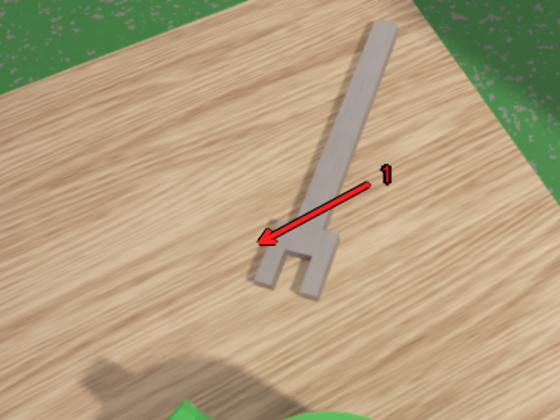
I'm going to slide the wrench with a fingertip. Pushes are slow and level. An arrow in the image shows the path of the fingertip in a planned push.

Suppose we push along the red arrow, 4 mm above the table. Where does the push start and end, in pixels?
From (367, 184) to (260, 242)

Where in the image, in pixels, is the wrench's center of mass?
(338, 154)

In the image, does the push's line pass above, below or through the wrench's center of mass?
Below it

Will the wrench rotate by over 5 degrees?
Yes.
